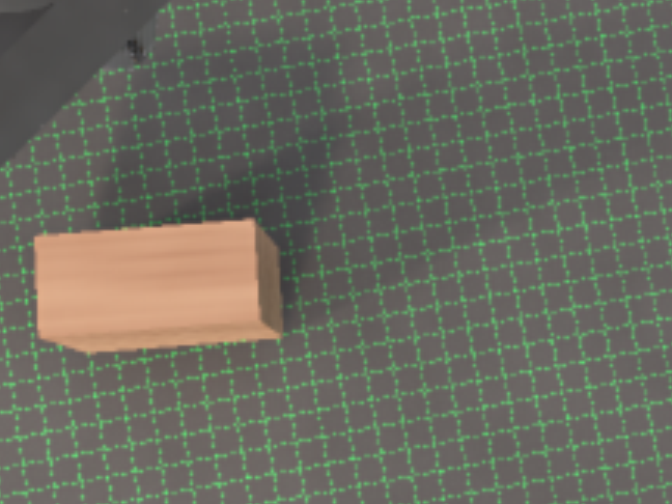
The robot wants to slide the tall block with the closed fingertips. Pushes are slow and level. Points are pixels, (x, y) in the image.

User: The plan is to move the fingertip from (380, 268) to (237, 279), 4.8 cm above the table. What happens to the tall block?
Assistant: It slides along with almost no turn.

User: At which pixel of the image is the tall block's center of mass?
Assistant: (165, 289)

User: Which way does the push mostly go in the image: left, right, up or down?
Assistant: left
